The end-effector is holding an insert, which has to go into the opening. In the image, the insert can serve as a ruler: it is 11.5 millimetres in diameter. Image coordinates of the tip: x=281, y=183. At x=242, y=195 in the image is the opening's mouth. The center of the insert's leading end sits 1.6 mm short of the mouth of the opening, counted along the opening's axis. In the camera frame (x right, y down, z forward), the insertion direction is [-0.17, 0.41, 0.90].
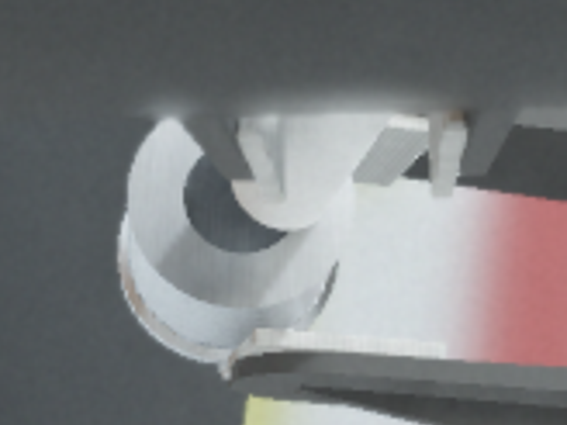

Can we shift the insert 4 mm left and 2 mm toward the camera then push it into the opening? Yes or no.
No. Tilt the insert's tail end 9° left and 13° toward the camera, pivoting on its tip. Then make that move, and push it straight in.
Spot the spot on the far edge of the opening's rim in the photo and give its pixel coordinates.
x=257, y=143
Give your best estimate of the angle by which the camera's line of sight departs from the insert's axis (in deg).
34°
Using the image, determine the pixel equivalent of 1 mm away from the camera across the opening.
8.5
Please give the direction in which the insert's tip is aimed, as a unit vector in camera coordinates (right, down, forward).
[-0.35, 0.55, 0.76]
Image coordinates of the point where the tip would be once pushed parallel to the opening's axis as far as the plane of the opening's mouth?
x=280, y=188
